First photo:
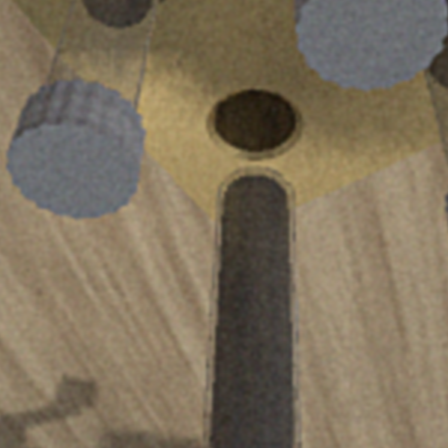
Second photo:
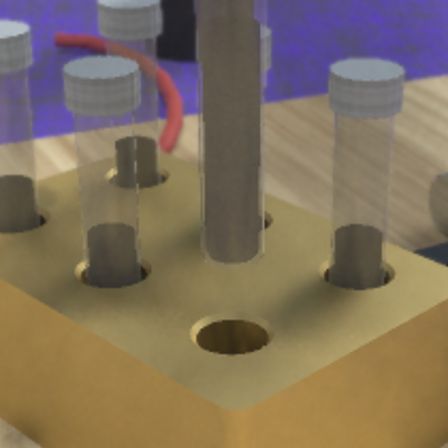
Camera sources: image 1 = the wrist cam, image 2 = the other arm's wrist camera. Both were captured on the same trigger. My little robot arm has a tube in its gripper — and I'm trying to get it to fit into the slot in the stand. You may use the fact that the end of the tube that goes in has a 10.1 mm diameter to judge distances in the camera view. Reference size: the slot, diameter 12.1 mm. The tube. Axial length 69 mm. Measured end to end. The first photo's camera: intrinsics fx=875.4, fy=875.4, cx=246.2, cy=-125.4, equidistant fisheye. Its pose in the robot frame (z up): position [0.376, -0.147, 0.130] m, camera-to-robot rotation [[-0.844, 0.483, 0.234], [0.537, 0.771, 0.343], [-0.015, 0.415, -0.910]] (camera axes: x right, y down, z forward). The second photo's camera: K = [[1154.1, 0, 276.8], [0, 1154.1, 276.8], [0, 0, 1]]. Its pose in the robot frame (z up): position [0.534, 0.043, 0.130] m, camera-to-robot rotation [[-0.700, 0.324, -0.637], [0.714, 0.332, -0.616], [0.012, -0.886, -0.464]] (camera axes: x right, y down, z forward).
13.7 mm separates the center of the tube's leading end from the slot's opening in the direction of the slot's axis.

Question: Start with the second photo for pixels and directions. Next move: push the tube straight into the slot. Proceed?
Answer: Yes. It's lined up and straight, so guide it straight in.
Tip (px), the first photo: [255, 190]
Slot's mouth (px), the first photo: [254, 126]
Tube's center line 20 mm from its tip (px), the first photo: [254, 309]
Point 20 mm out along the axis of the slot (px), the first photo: [253, 227]
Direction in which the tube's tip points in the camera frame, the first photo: [0.02, -0.41, 0.91]
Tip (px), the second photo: [232, 257]
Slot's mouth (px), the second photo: [232, 332]
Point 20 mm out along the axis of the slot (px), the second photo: [231, 223]
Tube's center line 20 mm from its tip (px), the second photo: [231, 139]
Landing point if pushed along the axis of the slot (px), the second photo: [233, 331]
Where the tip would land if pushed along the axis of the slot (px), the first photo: [256, 123]
